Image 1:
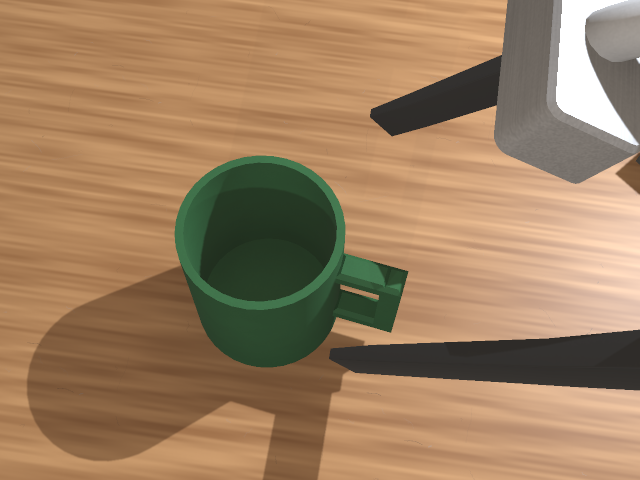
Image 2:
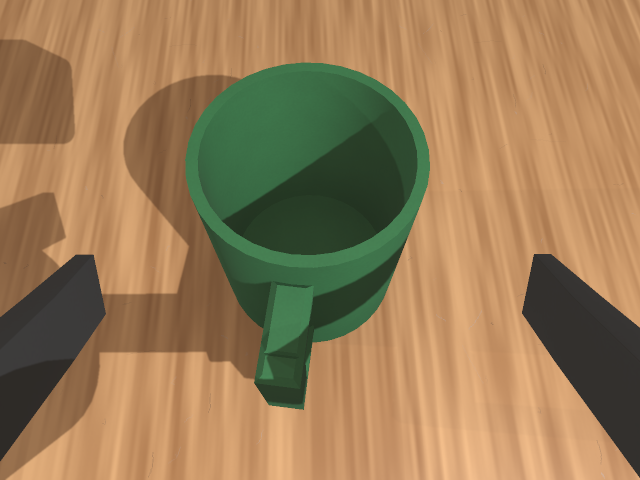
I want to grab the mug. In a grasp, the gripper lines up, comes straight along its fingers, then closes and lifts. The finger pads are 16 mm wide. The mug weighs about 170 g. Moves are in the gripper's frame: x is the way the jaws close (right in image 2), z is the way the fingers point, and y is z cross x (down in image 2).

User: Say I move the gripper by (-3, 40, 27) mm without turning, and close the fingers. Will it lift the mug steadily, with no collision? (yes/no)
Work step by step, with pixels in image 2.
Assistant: Open fingertips: (146, 352) and (463, 351)
Their height above the table: 39 mm
Way in: clear.
The fingers overlap it by 26 mm from their tips.
Width at the pads: 11 mm
Once gripped, the pads press on it head-on.
Weight: about 170 g
Center of mass: (307, 241)
The pads can hold that.
Answer: yes
